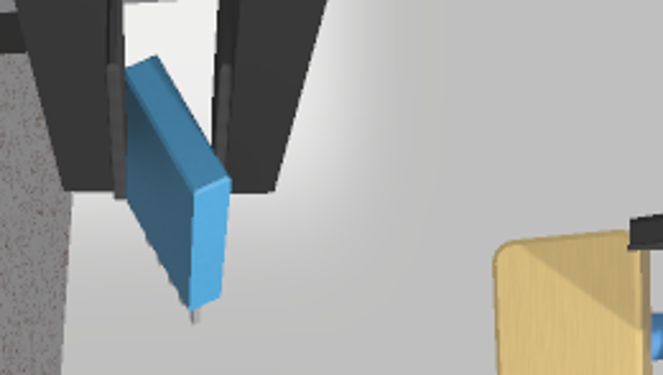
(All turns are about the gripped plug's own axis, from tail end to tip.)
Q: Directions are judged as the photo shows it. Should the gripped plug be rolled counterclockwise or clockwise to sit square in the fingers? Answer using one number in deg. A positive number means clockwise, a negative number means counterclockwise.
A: 27.8
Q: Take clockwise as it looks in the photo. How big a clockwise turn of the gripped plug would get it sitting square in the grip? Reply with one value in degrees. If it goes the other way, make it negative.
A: 27.8
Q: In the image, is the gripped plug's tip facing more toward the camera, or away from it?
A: Away
